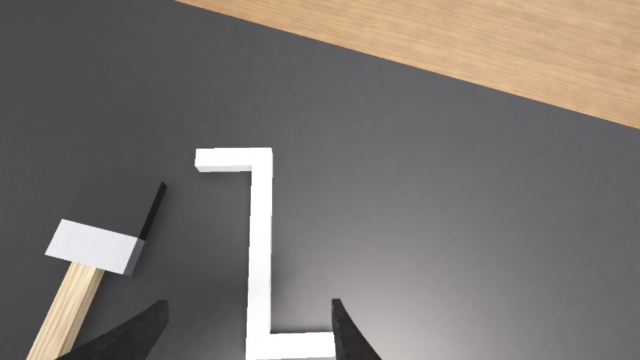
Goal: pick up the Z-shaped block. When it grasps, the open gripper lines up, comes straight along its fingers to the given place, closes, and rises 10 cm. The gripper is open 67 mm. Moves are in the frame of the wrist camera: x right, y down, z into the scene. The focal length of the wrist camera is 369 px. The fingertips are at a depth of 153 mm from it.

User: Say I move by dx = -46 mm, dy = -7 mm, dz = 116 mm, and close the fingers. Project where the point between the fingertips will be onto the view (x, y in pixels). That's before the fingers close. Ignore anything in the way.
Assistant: (217, 245)

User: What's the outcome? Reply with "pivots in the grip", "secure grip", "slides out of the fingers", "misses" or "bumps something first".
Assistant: bumps something first
